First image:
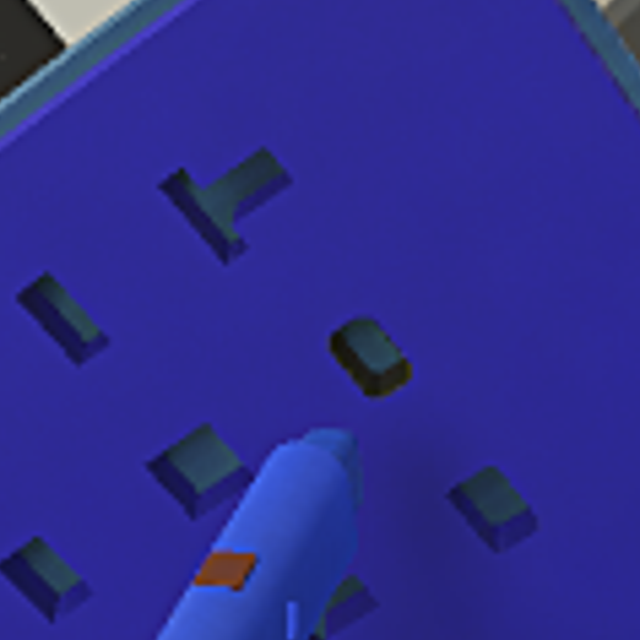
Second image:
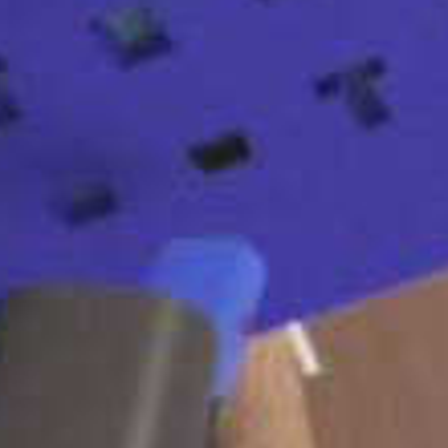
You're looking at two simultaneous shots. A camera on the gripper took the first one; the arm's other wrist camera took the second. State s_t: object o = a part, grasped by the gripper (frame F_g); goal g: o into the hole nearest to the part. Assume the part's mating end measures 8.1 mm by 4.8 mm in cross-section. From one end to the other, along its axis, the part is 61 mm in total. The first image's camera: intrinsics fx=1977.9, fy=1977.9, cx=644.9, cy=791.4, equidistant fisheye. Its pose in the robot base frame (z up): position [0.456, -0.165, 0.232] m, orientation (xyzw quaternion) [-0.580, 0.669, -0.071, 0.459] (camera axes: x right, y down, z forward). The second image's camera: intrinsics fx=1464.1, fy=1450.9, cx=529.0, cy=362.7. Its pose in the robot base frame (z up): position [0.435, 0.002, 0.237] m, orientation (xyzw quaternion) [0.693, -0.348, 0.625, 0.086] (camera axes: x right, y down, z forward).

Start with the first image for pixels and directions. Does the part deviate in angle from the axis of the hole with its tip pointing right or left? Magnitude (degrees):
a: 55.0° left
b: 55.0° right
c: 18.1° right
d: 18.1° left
c
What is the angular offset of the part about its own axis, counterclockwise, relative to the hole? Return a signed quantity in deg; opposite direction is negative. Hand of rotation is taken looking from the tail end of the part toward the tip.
-30.3
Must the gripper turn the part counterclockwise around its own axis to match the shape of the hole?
yes
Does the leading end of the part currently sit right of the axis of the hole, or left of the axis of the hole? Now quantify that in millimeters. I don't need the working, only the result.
left, 2 mm
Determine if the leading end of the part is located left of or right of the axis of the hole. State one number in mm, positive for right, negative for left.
-2
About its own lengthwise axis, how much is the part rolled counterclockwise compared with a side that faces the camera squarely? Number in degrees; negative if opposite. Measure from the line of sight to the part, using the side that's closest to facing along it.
+32.0
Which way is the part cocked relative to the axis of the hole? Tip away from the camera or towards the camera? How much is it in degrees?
towards, 11.2°
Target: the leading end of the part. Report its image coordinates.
(339, 459)
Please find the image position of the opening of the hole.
(370, 358)
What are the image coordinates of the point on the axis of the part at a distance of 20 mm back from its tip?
(256, 603)
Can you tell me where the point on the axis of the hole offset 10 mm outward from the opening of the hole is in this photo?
(367, 404)
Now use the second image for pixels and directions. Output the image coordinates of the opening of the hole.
(219, 153)
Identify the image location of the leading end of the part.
(219, 248)
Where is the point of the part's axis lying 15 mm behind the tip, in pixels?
(198, 297)
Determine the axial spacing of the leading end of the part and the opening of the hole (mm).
22 mm
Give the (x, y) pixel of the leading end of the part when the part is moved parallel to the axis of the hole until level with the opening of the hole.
(224, 141)
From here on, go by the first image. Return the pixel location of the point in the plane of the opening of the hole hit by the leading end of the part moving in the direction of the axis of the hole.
(347, 354)
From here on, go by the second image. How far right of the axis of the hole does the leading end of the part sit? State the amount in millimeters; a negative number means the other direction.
+1
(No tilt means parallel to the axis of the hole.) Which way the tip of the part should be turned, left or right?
It should be turned to the left.
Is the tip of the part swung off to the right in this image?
Yes.
